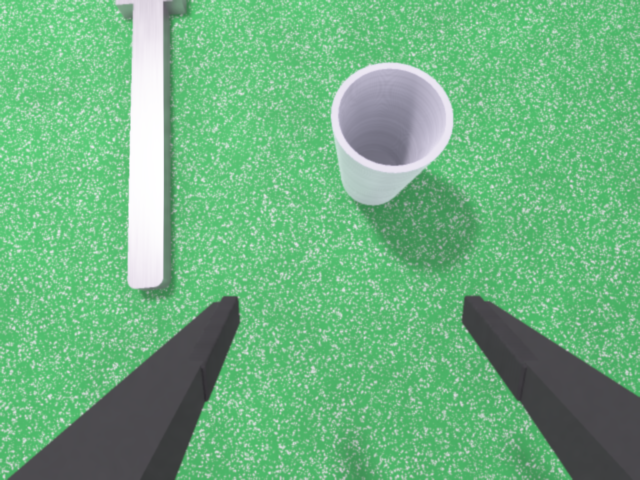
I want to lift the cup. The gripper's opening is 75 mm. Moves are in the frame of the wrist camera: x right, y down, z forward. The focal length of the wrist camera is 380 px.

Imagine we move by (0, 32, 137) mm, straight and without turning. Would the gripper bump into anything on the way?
Yes.

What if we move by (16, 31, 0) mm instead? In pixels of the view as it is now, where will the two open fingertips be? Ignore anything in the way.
(286, 400) and (509, 400)

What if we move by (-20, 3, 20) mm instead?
(198, 307) and (391, 307)

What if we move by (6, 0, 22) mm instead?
(267, 299) and (457, 298)

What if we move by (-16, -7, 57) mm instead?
(230, 273) and (384, 273)
